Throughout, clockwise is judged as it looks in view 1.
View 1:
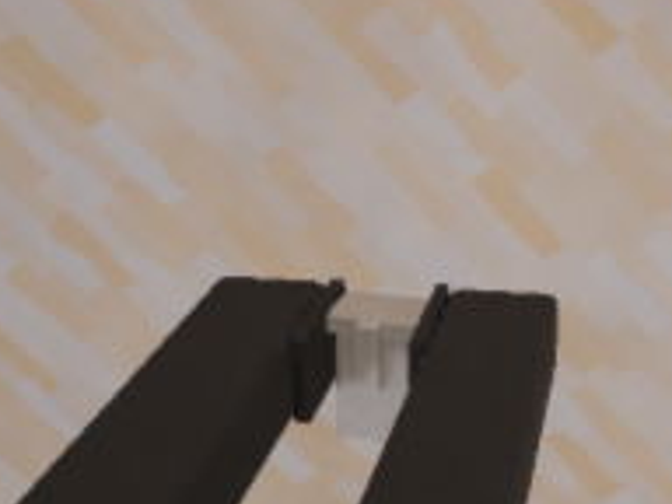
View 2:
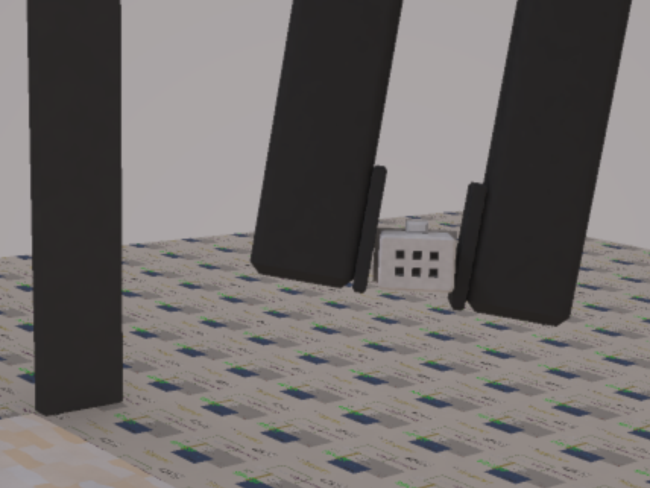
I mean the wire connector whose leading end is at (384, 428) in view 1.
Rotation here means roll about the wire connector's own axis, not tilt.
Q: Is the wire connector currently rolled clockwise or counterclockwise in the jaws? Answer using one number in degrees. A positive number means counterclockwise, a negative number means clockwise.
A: -8
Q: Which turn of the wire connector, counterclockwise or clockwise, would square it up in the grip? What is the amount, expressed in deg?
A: 8° counterclockwise
